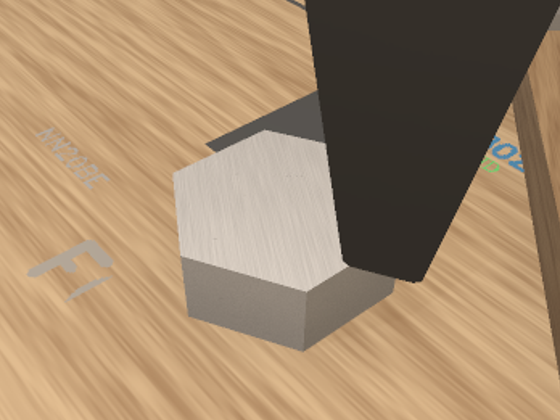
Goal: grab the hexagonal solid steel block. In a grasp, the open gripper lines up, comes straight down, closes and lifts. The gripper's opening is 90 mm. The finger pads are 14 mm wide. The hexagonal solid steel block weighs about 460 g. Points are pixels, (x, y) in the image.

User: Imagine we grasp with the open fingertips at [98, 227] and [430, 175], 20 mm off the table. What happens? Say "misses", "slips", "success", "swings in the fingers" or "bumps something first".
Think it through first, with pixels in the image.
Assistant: Way in: clear.
The fingers overlap it by 3 mm from their tips.
Width at the pads: 55 mm
Once gripped, the pads press on it head-on.
Weight: about 460 g
Center of mass: [282, 232], 4 mm horizontally from the middle of where it's gripped
The pads can hold that.
Answer: success
